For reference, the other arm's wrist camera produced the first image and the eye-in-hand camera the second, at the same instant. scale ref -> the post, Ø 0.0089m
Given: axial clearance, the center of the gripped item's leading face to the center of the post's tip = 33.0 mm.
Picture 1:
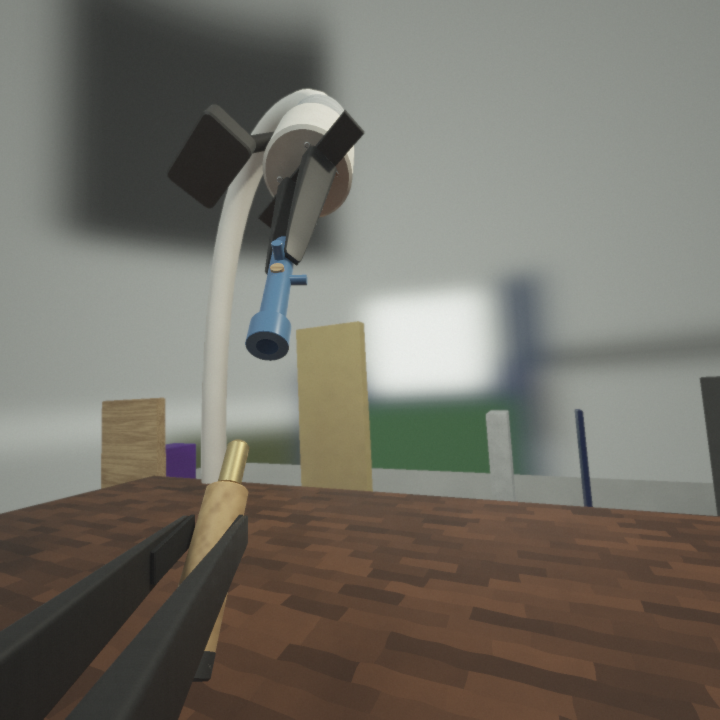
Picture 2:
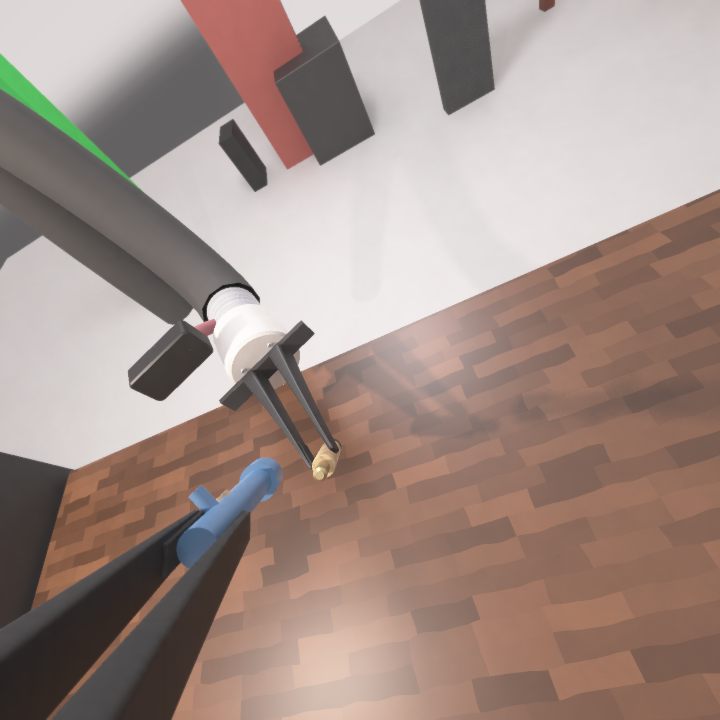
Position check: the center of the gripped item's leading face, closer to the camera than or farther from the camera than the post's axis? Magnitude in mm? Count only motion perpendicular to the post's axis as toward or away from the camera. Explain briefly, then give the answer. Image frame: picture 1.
Picture 1: leading end at (267, 346), post at (239, 442)
Picture 2: leading end at (265, 475), post at (319, 475)
Let g be the gap along the axis, d the offset away from picture 1's camera, and s the offset to the right in picture 1
s ≈ 1.8 mm
In picture 1 it looks 41.4 mm out along the axis: 0.89 g - 0.47 d = 41.4
In picture 2 it looks -26.2 mm across the axis (right is positive): 1.0 d - 0.04 s = -26.2
Solving: g = 32.7 mm, d = -26.1 mm
Answer: 26.1 mm closer

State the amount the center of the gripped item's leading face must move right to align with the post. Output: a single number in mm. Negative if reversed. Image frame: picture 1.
-1.8
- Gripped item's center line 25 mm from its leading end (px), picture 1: (273, 309)
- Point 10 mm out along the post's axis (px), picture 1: (244, 422)
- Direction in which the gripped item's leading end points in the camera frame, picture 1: [0.04, 0.74, -0.67]
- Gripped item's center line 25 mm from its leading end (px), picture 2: (251, 490)
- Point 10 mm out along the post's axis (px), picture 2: (317, 480)
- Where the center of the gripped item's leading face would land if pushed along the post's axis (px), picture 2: (280, 459)
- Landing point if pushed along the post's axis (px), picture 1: (252, 410)
